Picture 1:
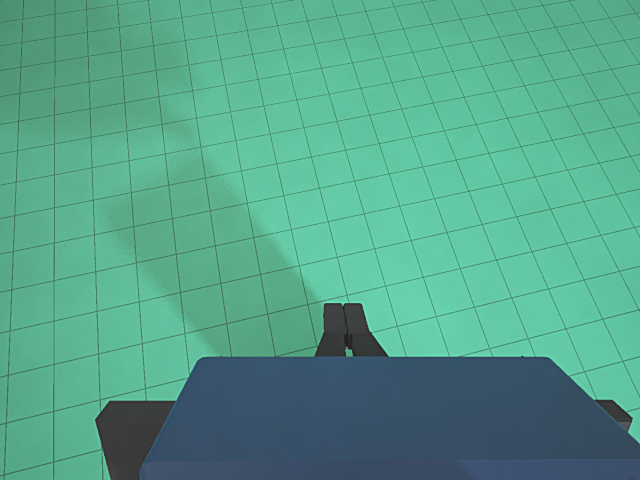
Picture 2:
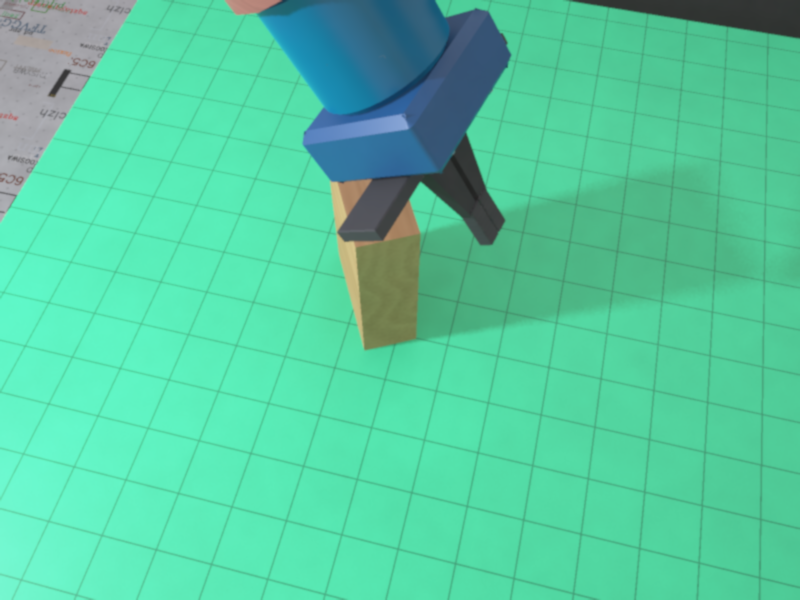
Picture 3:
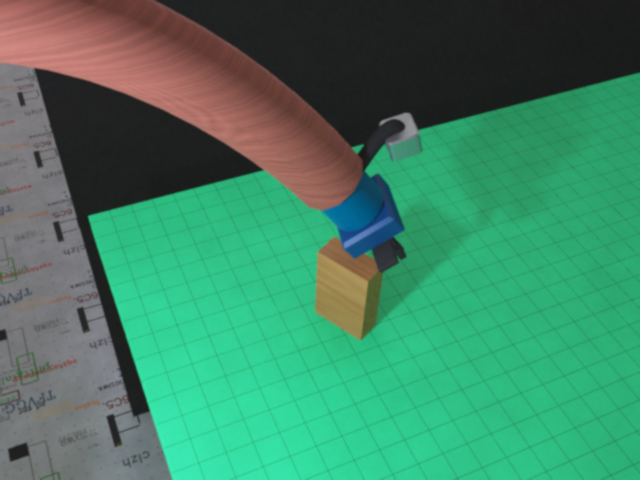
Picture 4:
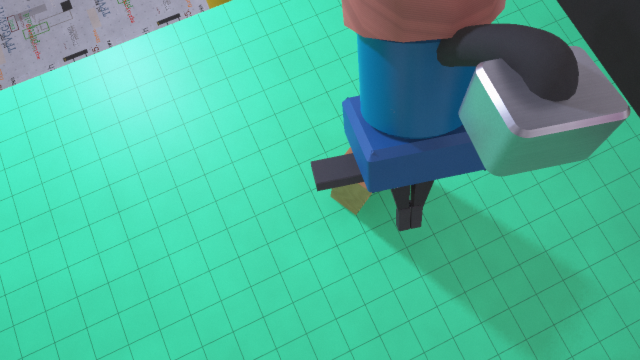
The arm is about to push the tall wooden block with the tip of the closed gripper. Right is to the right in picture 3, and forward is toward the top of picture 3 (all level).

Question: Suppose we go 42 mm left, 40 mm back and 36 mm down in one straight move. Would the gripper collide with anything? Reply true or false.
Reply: true
